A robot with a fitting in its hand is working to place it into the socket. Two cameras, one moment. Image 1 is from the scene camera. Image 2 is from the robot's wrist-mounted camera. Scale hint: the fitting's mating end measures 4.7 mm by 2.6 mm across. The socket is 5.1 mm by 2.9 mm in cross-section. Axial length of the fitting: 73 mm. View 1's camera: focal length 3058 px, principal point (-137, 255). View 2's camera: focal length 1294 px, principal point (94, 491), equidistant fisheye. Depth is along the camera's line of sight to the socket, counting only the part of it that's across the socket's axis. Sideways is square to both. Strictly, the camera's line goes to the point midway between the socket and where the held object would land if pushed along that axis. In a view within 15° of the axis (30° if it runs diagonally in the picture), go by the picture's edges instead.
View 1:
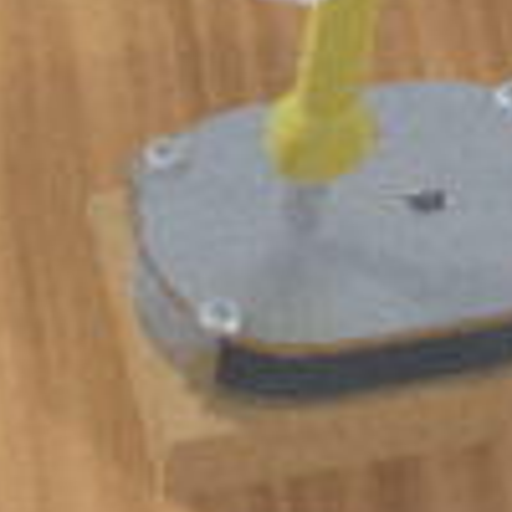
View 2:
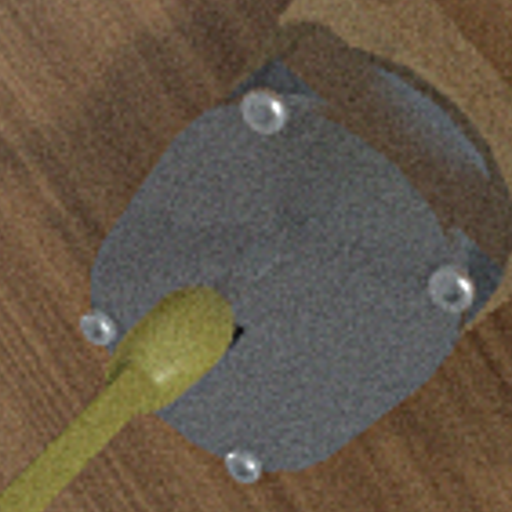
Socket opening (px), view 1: (428, 201)

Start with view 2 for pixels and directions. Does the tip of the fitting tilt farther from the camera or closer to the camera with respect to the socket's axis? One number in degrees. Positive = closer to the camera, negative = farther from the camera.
0
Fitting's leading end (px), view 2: (267, 250)
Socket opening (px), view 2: (226, 332)
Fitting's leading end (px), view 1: (301, 229)
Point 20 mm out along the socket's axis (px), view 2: (119, 444)
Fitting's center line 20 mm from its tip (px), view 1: (323, 117)

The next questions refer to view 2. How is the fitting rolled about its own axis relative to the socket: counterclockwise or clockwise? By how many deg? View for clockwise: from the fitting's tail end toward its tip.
Can't tell exactly from this view: probably between 29 degrees clockwise and 1 degree counterclockwise. A closer look or another angle would help.
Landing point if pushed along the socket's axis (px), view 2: (279, 238)
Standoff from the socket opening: 2.2 mm

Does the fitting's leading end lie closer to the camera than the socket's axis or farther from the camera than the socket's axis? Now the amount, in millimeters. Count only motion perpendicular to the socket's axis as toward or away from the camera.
16.3 mm closer
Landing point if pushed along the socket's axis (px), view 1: (298, 241)
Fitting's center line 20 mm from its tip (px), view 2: (152, 367)
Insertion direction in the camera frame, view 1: [-0.01, 0.60, 0.80]
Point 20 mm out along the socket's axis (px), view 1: (456, 89)
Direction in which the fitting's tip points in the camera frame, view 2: [0.59, -0.63, 0.51]

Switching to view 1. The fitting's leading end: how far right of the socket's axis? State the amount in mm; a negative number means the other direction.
-13.3

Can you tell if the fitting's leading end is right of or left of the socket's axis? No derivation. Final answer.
Left
